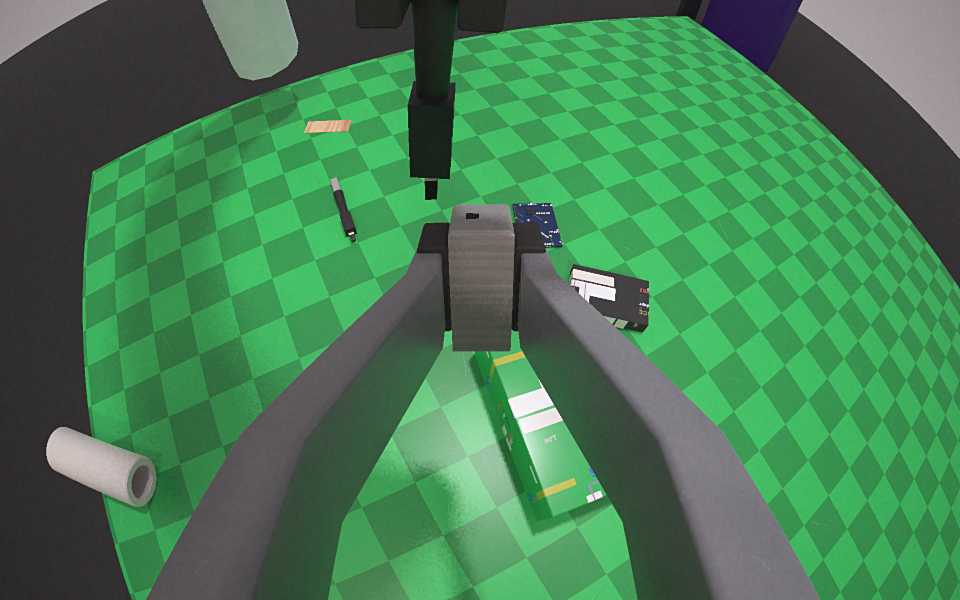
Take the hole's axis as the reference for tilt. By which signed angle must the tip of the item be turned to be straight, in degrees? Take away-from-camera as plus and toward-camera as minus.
-27°

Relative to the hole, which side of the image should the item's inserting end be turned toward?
Right

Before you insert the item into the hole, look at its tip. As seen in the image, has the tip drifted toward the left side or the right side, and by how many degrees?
The left side, 3 degrees

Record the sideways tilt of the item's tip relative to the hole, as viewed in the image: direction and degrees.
Left, 3°

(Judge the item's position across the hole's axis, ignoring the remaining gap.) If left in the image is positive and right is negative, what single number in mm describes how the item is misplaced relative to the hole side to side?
+9.4 mm
